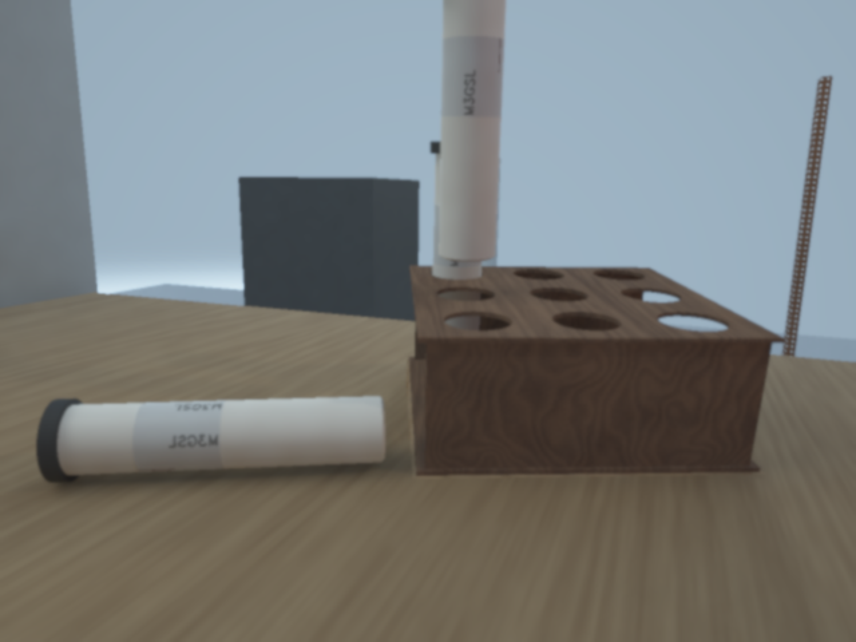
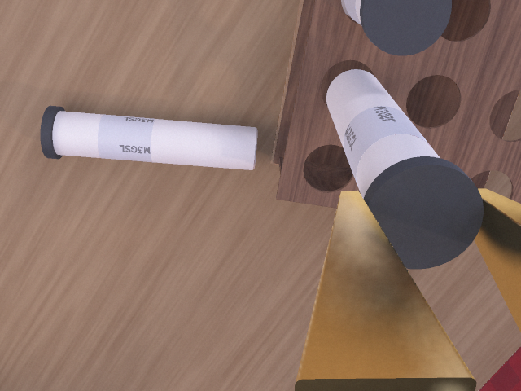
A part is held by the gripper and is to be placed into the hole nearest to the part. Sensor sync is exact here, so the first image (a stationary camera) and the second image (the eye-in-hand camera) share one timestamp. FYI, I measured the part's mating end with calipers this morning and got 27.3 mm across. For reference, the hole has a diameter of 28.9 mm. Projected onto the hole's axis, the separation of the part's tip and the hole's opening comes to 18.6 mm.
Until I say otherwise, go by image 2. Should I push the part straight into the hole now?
Yes. It's lined up and straight, so guide it straight in.
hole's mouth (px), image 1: (466, 293)
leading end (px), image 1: (466, 256)
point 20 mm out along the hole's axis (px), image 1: (467, 253)
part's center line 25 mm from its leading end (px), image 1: (468, 204)
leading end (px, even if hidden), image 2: (353, 96)
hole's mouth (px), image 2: (348, 88)
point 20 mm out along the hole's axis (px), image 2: (354, 97)
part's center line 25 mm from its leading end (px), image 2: (362, 111)
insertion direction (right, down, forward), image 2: [-0.01, -0.42, 0.91]
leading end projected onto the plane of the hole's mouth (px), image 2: (348, 87)
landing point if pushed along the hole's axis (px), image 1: (465, 293)
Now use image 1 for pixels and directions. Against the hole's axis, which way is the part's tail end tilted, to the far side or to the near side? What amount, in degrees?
1° to the near side
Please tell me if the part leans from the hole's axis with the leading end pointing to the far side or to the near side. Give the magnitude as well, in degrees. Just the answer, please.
1° to the far side
